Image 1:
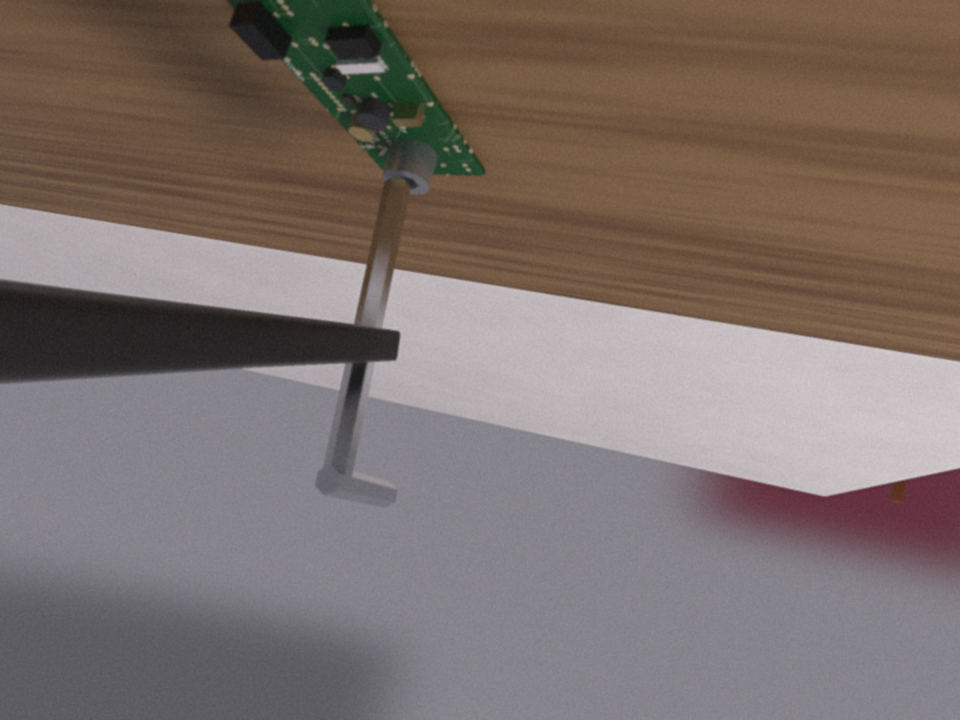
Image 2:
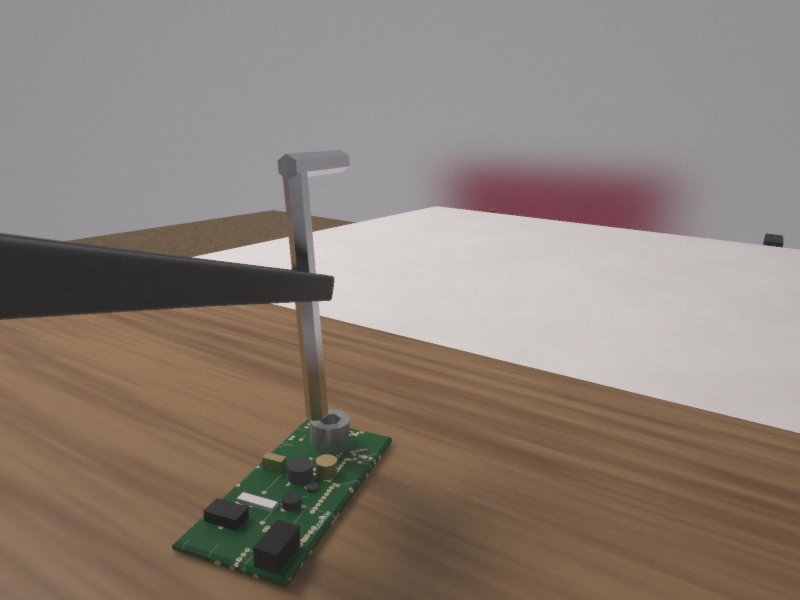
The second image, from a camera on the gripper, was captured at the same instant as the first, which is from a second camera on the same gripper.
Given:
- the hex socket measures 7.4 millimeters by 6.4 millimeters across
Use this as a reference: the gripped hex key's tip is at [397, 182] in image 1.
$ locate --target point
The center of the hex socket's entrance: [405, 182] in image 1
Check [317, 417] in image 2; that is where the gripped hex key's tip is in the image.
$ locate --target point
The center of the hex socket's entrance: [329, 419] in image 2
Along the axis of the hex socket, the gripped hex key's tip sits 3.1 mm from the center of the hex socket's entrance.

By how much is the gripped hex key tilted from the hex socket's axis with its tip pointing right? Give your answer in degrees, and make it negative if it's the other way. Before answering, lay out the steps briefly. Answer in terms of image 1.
Tip at [397, 182]
50 mm back along its center line: [358, 373]
If it were straight, that would be at [342, 371]
The difference has a component of 15.0 px right
At about 4.31 px/mm, that's 15.0 / 4.31 = 3.5 mm
Its tail end leans asin(3.5 / 50) = 4° that way, so its tip points left
Answer: -4
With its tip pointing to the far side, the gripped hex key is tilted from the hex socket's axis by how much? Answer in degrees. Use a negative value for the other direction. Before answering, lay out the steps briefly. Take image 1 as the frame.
Tip at [397, 182]
50 mm back along its center line: [358, 373]
If it were straight, that would be at [342, 371]
The difference has a component of 1.5 px to the near side
At about 0.63 px/mm, that's 1.5 / 0.63 = 2.4 mm
Its tail end leans asin(2.4 / 50) = 3° that way, so its tip points to the far side
Answer: 3
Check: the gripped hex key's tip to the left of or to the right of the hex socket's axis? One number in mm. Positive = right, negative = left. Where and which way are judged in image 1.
-1.8
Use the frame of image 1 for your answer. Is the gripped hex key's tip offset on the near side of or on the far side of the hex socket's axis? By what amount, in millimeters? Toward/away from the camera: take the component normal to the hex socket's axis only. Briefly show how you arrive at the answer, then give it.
Image 1: tip at [397, 182], hex socket at [405, 182]
Image 2: tip at [317, 417], hex socket at [329, 419]
Let g be the gap along the axis, d the offset away from image 1's camera, and s the offset to the right in image 1
s ≈ -1.8 mm
In image 1 it looks 0.7 mm out along the axis: 0.91 g + 0.41 d = 0.7
In image 2 it looks -3.8 mm across the axis (right is positive): 0.89 d - 0.46 s = -3.8
Solving: g = 3.1 mm, d = -5.2 mm
Answer: Near side, 5.2 mm
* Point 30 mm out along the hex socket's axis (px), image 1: [374, 289]
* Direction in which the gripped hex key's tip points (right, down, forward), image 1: [0.16, -0.96, 0.24]
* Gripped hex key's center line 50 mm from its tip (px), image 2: [302, 257]
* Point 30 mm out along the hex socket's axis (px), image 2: [329, 330]
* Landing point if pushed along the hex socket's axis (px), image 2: [317, 426]
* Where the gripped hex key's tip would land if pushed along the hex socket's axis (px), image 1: [401, 171]
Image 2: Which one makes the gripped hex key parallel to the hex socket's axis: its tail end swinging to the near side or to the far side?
Near side
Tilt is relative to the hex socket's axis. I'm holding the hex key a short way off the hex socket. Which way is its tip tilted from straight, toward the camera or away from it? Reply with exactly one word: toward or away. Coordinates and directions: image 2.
toward
